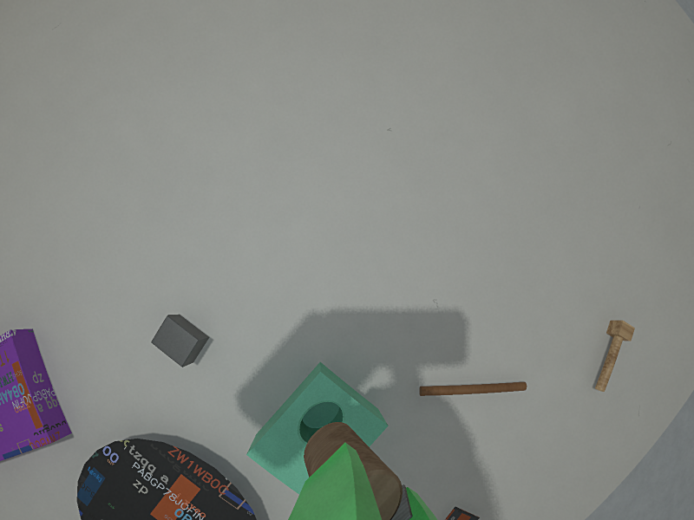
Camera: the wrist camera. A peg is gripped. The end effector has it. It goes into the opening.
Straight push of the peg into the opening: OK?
No. Tilt the peg's tail end 7° left and 4° to the far side, pivoting on its tip. Shift the peg 2.7 mm left and 3.3 mm to the far side. Then slide it straight in.
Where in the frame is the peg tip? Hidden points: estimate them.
[328, 447]
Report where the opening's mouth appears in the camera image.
[321, 424]
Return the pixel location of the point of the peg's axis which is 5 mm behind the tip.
[330, 450]
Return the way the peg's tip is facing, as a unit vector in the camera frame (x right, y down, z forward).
[-0.21, 0.18, 0.96]
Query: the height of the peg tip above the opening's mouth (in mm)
41.3
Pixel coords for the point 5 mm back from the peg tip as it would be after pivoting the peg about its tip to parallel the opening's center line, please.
[329, 451]
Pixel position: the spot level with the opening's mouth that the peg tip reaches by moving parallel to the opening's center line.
[326, 417]
